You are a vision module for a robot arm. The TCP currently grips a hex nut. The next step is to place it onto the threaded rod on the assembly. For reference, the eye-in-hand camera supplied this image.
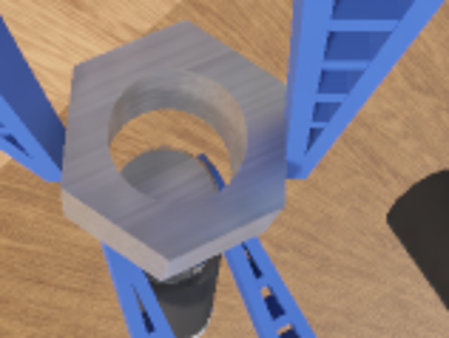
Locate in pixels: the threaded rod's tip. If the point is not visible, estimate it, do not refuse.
(163, 199)
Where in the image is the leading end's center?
(168, 168)
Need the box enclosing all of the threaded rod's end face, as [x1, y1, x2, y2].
[111, 149, 215, 250]
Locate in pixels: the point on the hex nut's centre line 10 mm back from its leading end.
(173, 149)
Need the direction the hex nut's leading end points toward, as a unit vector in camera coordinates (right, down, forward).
[-0.18, 0.24, 0.95]
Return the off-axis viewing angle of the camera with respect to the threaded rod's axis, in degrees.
15
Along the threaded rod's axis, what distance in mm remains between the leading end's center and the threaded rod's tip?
Unclear when looking along the axis: probably 6 to 23 mm. A look from the side would help.
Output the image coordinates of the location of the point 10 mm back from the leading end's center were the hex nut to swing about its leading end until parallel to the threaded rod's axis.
(167, 149)
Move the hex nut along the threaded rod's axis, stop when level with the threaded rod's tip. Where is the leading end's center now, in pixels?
(169, 187)
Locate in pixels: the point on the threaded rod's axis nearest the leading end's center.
(161, 181)
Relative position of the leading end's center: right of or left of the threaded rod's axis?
right
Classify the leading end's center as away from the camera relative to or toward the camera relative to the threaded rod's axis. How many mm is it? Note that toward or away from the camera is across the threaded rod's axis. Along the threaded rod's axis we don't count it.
2.0 mm away
